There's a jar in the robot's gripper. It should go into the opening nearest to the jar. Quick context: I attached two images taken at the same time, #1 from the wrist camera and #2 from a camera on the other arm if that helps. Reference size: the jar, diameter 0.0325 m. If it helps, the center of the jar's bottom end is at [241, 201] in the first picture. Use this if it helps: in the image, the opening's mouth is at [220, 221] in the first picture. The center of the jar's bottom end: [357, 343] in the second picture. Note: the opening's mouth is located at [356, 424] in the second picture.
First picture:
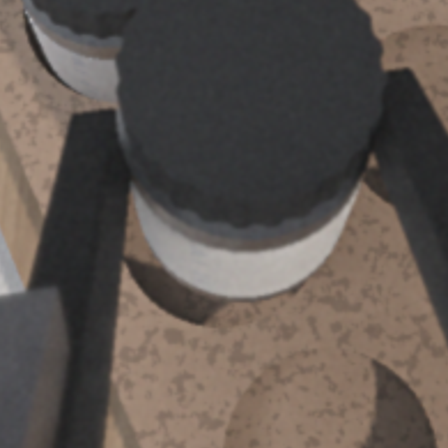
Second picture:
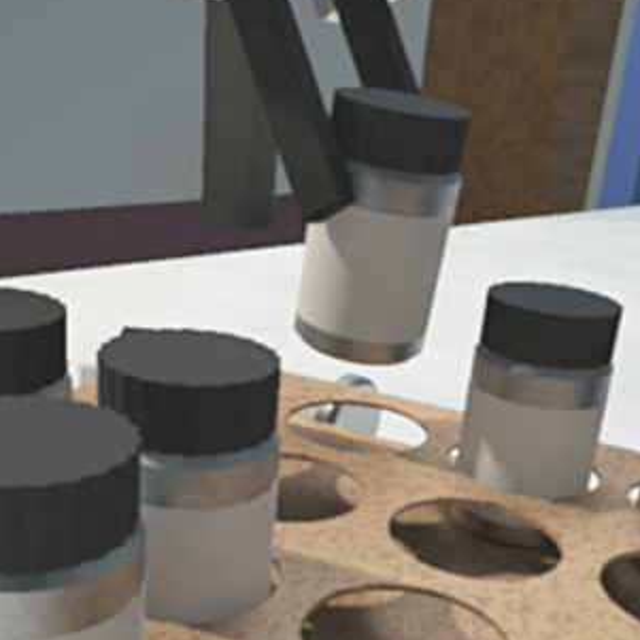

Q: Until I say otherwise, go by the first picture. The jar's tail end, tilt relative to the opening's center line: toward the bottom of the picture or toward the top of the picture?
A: up
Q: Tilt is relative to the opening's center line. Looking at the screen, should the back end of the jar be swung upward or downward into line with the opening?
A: downward
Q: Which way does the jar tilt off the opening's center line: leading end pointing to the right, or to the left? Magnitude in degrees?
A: right, 1°
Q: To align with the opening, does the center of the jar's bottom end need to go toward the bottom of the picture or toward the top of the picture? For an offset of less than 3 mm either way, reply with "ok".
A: ok
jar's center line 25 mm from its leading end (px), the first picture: [244, 154]
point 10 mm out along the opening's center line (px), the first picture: [221, 212]
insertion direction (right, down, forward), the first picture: [-0.03, 0.29, 0.96]
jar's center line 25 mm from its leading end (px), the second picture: [375, 244]
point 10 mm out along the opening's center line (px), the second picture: [360, 388]
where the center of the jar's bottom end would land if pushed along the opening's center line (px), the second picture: [348, 426]
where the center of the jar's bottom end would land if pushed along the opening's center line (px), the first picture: [237, 222]
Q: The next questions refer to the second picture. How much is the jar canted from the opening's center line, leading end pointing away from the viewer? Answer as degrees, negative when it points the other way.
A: +3
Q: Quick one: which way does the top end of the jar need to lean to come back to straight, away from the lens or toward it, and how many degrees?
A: Away from the lens, 3°
